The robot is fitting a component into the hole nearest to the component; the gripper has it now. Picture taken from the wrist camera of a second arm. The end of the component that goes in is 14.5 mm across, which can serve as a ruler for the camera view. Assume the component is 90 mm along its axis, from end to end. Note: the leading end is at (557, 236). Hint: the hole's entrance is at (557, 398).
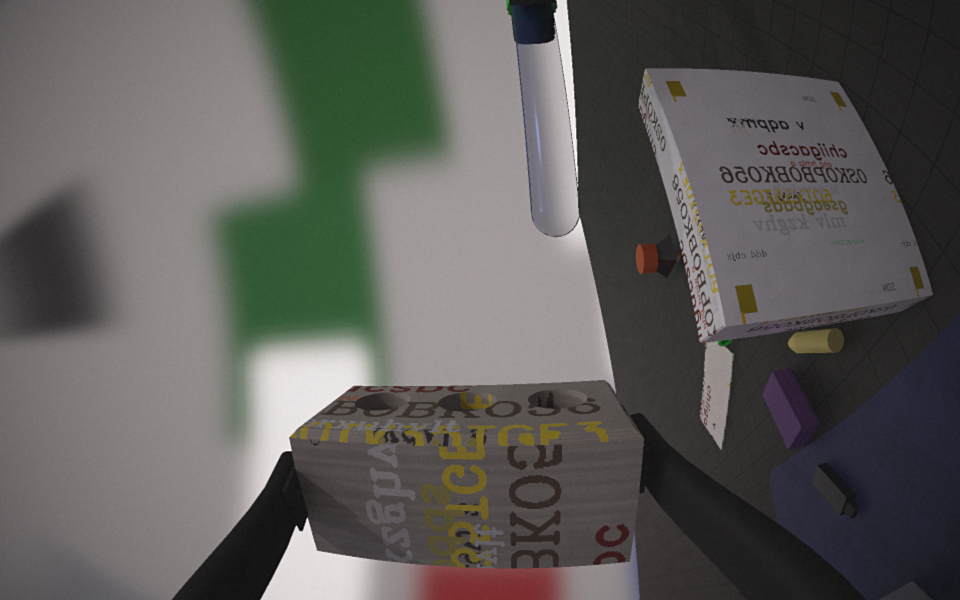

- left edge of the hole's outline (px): (527, 398)
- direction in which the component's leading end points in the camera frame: [0.04, 1.00, -0.03]
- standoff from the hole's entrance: 47.4 mm
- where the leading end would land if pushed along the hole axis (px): (562, 393)
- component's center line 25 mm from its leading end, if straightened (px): (551, 152)

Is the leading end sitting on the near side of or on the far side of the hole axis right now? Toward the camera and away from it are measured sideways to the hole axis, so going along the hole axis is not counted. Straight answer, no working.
far side

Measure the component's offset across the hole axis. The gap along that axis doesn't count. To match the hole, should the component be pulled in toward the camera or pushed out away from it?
Pulled in

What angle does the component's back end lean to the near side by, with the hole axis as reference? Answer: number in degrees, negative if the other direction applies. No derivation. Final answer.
-7.5

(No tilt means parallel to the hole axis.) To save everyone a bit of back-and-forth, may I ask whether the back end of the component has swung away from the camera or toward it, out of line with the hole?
Away
